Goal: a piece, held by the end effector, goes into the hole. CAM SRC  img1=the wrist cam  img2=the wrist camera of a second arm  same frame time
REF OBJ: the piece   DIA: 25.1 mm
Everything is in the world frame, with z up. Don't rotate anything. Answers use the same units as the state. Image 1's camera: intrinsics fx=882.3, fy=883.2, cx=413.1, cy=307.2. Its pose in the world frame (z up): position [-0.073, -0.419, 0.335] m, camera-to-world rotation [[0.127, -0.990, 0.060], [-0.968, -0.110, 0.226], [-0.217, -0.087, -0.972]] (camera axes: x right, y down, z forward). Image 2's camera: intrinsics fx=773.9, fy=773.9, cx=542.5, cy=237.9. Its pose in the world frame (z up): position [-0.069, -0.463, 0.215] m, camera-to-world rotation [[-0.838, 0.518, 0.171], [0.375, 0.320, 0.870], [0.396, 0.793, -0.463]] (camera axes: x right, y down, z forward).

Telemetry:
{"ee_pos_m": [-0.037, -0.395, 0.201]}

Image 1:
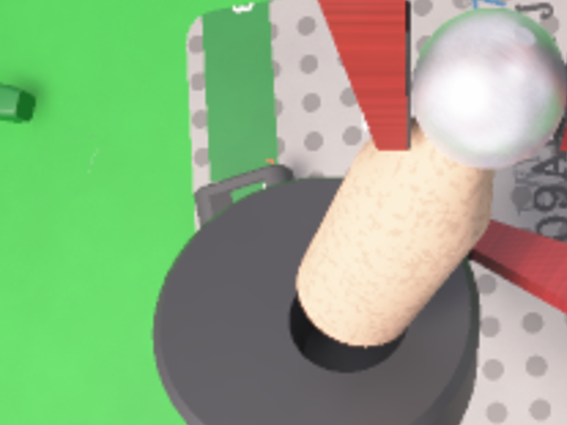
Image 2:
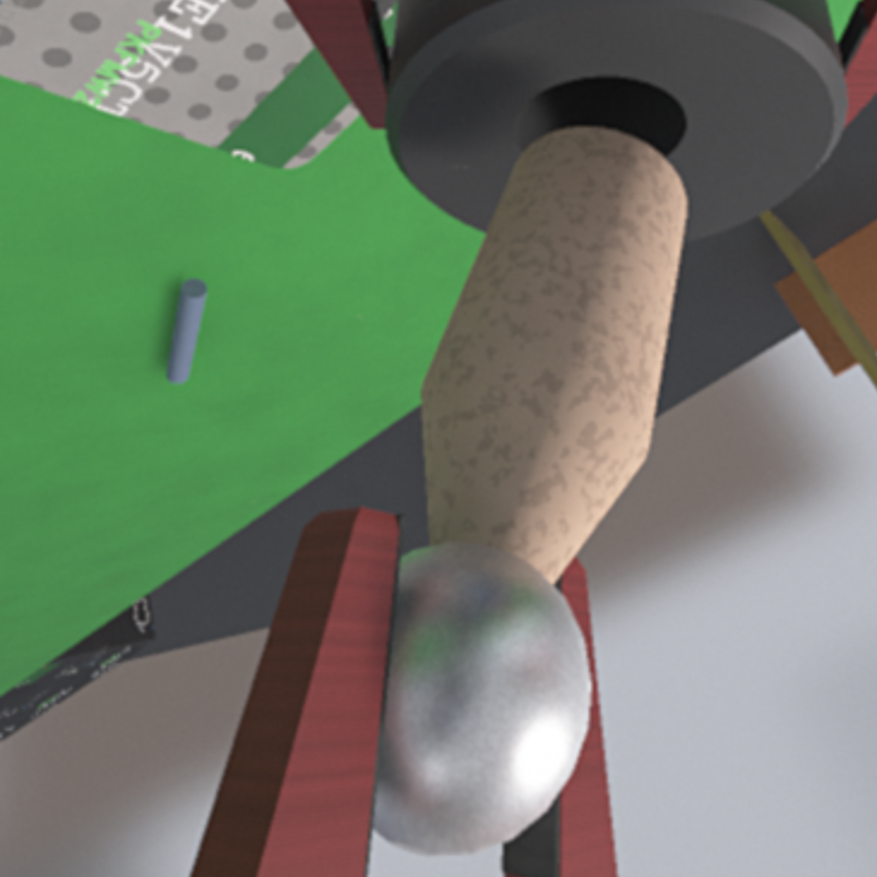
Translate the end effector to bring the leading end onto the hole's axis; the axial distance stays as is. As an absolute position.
[-0.037, -0.392, 0.201]
